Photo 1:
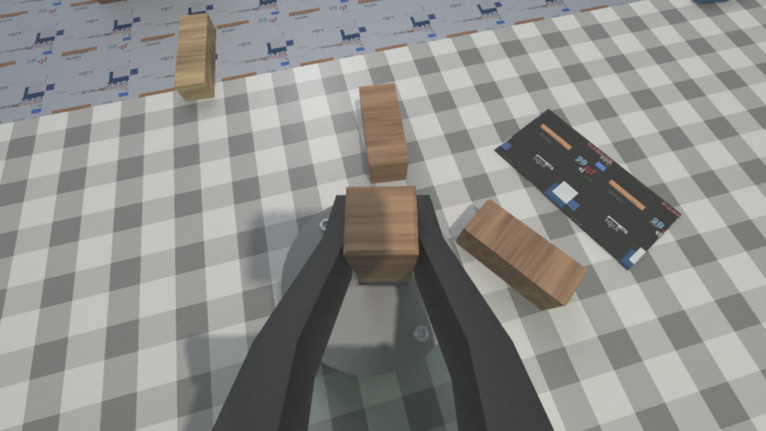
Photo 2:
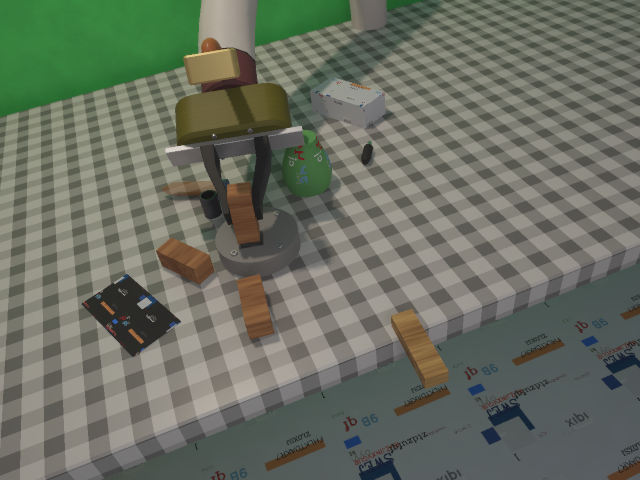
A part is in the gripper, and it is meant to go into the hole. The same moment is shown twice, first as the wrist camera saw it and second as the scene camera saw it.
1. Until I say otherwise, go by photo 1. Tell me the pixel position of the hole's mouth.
[382, 261]
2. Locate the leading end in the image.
[385, 258]
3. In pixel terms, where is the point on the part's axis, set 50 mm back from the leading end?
[381, 223]
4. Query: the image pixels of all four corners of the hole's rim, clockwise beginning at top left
[359, 238], [404, 238], [406, 284], [358, 284]
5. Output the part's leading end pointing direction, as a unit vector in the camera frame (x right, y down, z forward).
[0.03, 0.34, 0.94]
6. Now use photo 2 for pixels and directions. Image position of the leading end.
[248, 236]
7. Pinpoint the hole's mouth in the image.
[251, 238]
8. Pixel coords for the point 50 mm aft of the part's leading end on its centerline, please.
[239, 193]
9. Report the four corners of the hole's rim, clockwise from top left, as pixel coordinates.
[240, 233], [261, 229], [262, 244], [240, 248]
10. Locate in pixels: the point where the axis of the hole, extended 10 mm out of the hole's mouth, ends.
[249, 231]
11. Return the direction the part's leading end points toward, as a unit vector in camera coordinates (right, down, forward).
[0.10, 0.77, 0.63]
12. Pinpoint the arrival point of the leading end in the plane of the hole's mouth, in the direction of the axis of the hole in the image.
[249, 239]
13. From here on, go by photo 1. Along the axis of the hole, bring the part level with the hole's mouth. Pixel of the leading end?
[385, 260]
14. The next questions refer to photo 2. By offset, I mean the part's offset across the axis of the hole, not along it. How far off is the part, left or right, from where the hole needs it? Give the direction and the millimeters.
1.5 mm left
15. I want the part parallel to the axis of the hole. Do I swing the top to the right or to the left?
Left
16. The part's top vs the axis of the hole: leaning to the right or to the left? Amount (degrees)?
Right, 2°
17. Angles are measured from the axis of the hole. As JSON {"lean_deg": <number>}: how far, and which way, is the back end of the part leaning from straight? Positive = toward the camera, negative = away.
{"lean_deg": -2}
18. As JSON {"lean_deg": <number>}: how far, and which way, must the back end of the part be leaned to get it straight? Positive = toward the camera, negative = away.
{"lean_deg": 2}
